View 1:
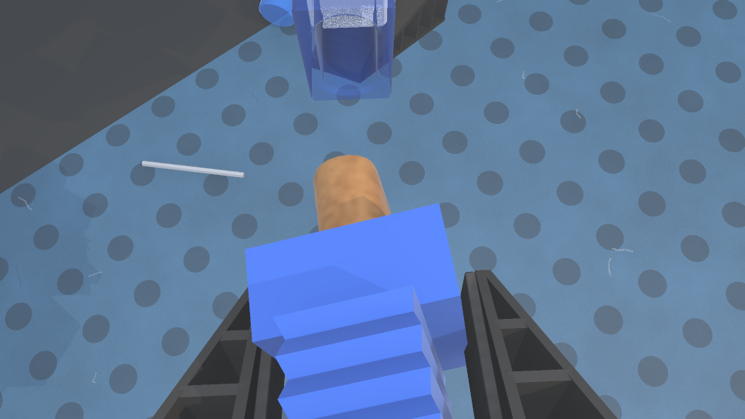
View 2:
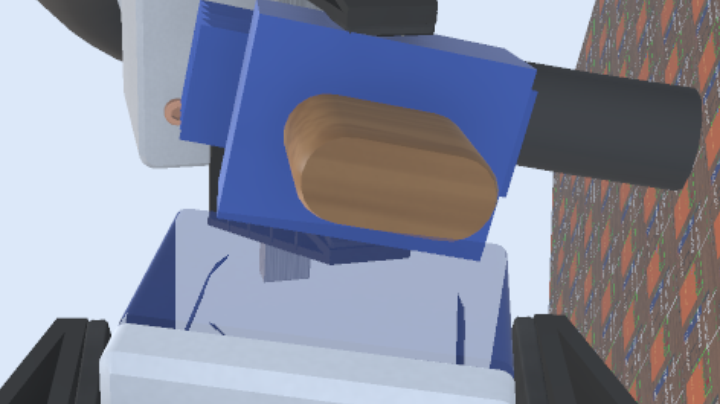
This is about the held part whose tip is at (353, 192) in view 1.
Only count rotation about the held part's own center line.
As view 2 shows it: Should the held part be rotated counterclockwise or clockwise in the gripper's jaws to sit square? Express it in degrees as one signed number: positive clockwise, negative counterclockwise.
-10
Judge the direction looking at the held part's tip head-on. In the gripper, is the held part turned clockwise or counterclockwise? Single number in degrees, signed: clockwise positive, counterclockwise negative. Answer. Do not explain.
10
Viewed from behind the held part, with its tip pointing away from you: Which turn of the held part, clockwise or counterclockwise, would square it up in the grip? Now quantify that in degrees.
10° clockwise
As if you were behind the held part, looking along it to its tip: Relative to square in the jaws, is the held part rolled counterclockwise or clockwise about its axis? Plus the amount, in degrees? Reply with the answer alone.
10° counterclockwise
